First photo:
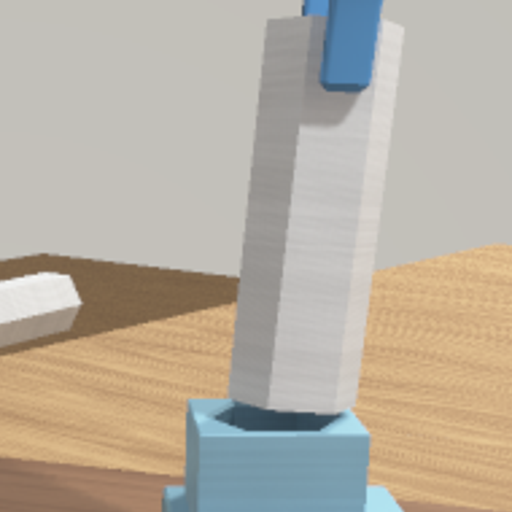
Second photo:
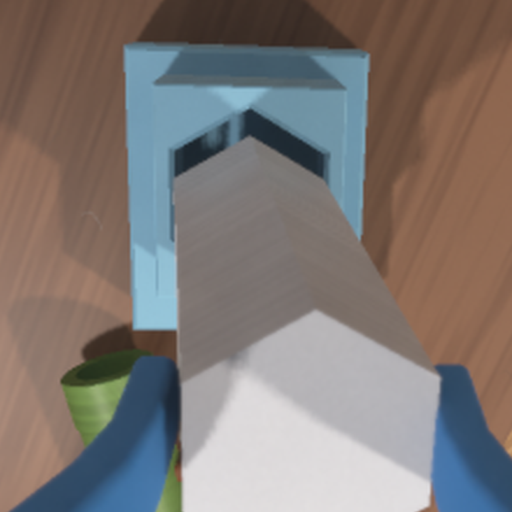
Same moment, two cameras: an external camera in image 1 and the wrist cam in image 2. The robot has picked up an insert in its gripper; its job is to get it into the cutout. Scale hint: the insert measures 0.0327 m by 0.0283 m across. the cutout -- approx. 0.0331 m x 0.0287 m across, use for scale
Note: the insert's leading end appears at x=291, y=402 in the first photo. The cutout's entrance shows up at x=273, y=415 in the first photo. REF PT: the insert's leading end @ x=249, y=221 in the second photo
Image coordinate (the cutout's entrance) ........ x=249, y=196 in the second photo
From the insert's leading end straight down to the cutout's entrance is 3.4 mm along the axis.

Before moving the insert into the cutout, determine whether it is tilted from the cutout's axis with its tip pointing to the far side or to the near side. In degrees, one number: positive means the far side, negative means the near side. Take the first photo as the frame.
-5
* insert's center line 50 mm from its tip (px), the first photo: x=314, y=202
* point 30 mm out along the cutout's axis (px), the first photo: x=279, y=298
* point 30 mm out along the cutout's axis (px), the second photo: x=248, y=227
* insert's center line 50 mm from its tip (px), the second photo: x=274, y=313
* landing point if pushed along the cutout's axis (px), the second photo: x=249, y=217
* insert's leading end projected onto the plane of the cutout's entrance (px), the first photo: x=290, y=415

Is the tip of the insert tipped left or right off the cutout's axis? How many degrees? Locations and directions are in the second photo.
left, 5°

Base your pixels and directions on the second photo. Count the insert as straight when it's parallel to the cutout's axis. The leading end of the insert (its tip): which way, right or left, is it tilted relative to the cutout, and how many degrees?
Left, 5°
